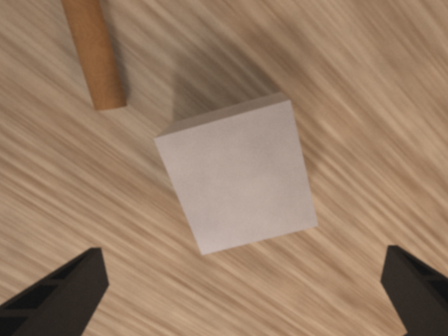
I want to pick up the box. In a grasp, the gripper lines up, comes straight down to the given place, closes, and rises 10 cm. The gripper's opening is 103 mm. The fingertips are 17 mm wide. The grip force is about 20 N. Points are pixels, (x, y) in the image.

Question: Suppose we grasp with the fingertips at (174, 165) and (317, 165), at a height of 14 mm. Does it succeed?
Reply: Yes.
